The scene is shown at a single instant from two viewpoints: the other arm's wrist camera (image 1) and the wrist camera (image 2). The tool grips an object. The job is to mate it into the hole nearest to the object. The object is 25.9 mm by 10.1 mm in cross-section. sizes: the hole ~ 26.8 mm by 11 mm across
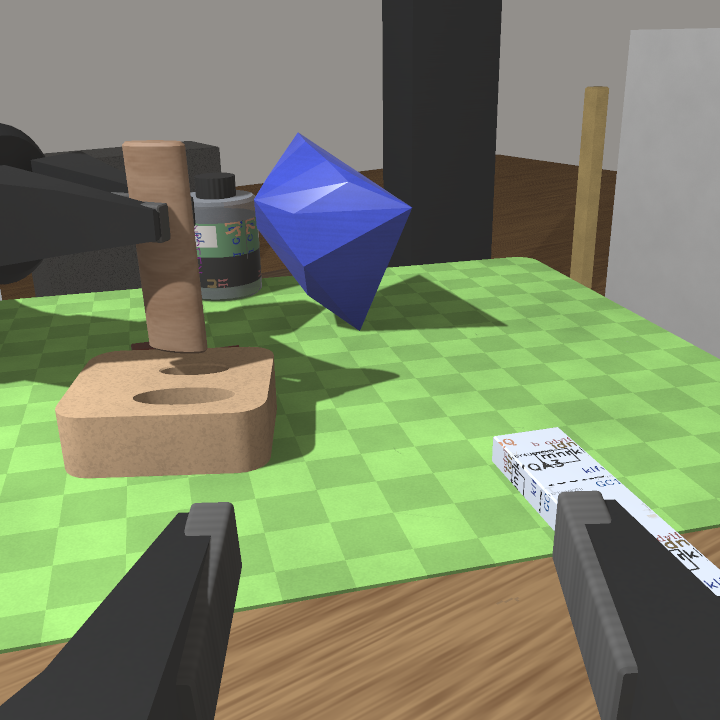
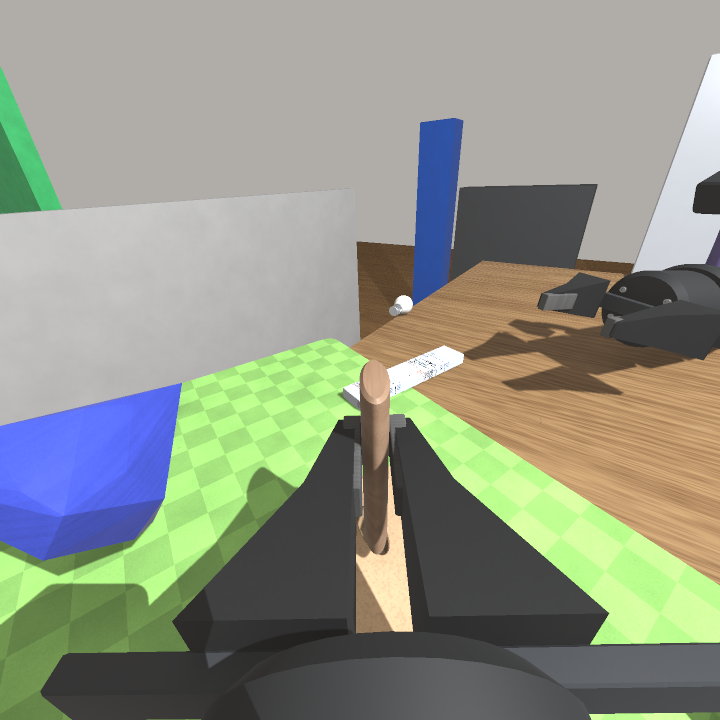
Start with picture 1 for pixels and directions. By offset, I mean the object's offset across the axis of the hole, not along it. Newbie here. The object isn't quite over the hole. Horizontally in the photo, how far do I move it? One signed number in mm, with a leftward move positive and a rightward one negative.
-5.3 mm

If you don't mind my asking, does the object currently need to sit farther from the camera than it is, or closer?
closer

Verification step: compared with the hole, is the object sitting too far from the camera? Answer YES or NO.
YES

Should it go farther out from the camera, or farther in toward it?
Farther in toward the camera, 1.4 mm.

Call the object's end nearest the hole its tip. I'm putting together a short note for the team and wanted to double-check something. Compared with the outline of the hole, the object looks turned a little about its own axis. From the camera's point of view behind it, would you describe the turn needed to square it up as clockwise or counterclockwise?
Counterclockwise
